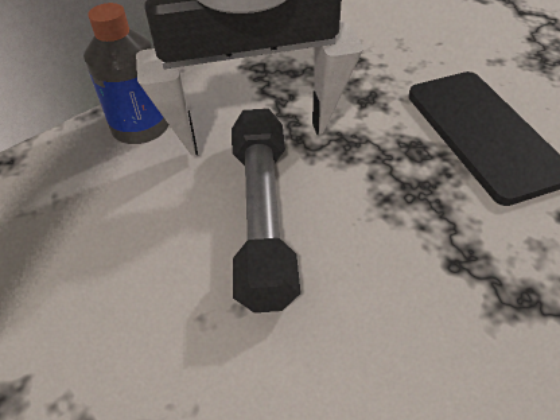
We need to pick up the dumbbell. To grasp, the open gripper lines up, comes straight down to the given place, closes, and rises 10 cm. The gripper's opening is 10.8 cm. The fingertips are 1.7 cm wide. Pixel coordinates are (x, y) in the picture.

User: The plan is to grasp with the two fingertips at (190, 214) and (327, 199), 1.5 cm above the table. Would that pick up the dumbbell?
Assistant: Yes
